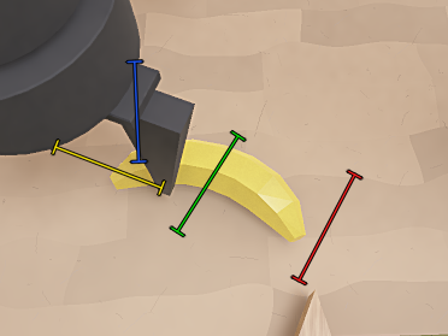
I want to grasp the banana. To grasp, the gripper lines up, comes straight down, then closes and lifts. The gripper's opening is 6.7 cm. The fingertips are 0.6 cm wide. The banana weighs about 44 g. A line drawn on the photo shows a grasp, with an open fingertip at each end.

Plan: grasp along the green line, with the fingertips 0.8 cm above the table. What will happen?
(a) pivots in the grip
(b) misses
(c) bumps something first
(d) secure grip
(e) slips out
d
